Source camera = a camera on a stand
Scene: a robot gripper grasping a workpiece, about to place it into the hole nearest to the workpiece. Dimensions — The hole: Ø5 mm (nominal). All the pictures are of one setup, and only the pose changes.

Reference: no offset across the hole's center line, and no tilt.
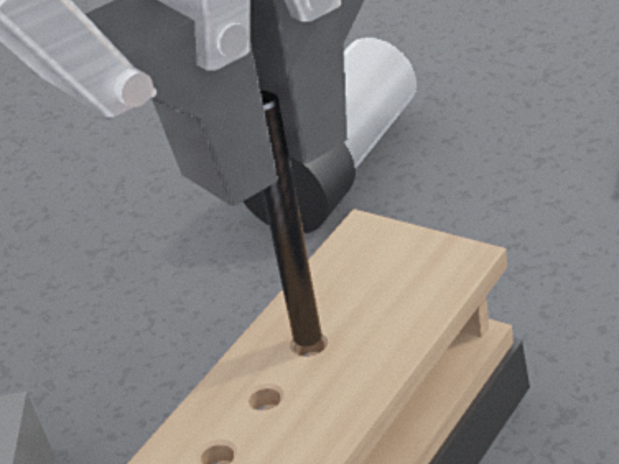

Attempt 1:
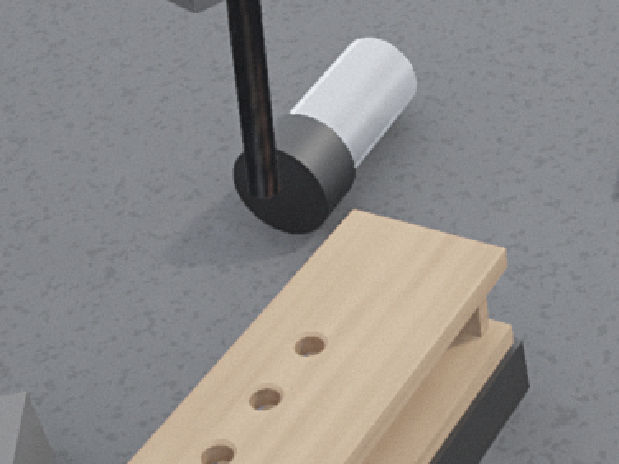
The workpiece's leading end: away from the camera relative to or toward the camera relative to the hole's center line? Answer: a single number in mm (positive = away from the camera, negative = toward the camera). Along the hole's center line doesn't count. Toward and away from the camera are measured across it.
3.1

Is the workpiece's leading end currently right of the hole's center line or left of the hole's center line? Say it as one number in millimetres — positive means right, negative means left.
-2.1

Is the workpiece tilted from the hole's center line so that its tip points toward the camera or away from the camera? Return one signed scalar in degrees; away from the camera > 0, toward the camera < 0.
-4

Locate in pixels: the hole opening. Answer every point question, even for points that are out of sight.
(308,343)

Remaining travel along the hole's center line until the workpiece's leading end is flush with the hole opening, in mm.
28.4 mm

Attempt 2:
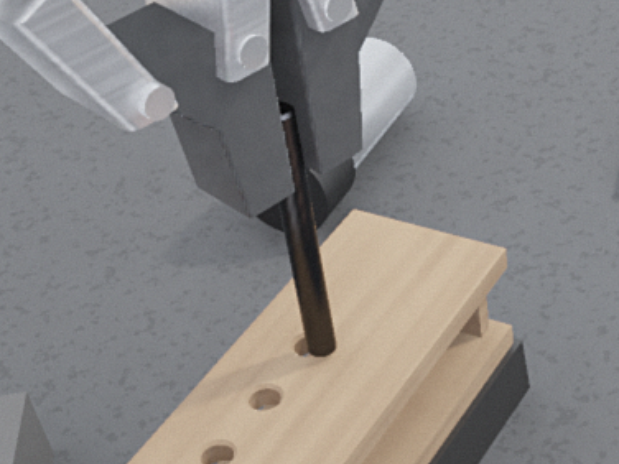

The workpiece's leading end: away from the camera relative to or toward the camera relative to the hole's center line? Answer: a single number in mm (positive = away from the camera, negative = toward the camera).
-2.5

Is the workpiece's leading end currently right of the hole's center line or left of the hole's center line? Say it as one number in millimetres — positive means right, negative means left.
1.9

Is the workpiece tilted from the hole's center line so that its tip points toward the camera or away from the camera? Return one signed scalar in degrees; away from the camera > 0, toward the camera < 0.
0

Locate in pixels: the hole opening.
(308,343)

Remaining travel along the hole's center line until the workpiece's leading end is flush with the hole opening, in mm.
0.6 mm

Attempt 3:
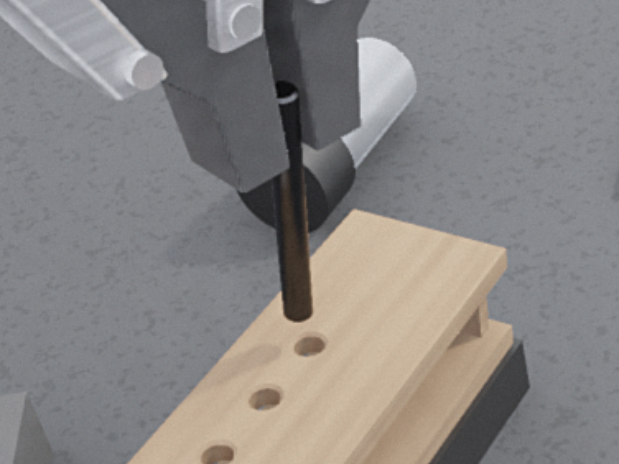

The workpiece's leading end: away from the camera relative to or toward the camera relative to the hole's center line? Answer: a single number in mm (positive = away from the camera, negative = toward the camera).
1.1

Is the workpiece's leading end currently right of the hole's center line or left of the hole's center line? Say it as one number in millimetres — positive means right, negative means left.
-0.7

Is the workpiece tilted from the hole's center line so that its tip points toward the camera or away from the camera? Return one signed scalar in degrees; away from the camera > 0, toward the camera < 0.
8

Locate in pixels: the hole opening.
(308,343)

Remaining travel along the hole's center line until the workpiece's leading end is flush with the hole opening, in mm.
5.7 mm

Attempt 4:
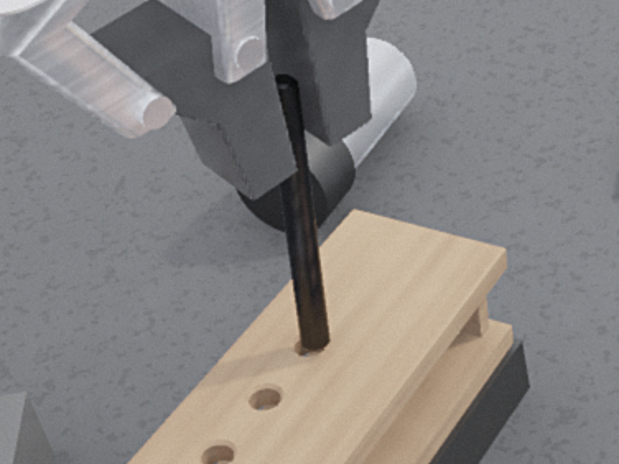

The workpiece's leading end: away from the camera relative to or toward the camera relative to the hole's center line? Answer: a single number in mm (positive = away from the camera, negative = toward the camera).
-1.8

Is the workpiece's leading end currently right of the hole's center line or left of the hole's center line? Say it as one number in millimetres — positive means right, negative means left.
1.1

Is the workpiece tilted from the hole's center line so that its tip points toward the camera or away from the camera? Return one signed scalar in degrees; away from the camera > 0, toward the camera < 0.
-8

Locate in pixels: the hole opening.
(308,343)

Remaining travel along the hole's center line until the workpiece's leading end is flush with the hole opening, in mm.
1.3 mm
